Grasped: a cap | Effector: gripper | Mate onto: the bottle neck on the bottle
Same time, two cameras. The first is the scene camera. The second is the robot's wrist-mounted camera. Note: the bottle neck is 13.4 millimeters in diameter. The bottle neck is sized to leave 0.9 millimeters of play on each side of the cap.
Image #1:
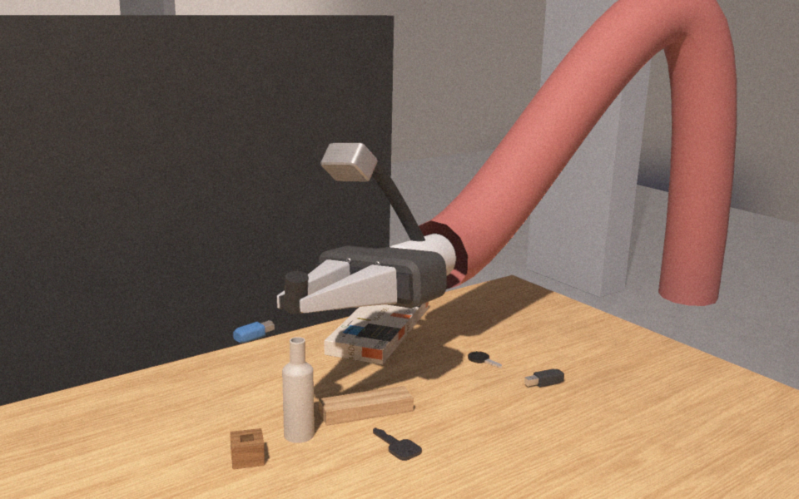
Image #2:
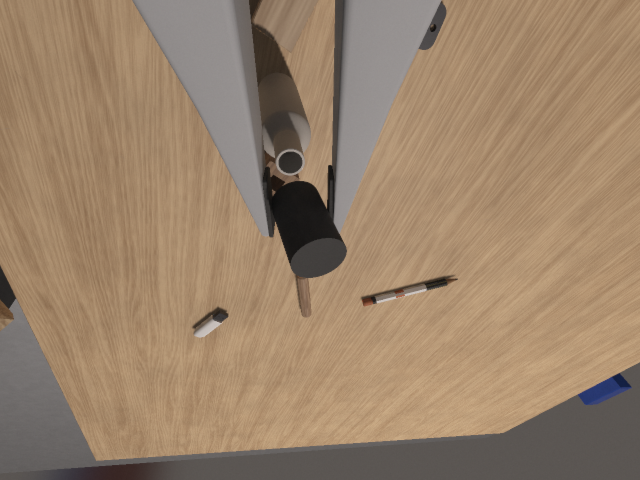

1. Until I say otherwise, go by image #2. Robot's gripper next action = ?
Swing the cap's back end 8° left and 6° closer to the camera, pivoting on its leading end. Move the cap 1.0 mm right. Then push it straight on.
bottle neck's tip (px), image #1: (297, 340)
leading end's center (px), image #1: (295, 308)
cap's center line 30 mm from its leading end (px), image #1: (296, 277)
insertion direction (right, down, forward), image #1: [-0.02, 0.95, 0.31]
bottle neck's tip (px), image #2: (290, 162)
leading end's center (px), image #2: (295, 201)
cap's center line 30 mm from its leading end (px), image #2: (318, 258)
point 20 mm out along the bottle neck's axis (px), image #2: (294, 186)
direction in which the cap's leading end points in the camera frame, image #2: [-0.29, -0.72, 0.63]
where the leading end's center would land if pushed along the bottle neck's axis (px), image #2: (288, 163)
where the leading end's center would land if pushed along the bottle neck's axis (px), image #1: (296, 340)
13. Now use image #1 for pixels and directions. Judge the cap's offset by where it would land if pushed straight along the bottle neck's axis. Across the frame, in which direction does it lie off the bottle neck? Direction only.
left
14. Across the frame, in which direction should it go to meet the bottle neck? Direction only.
right
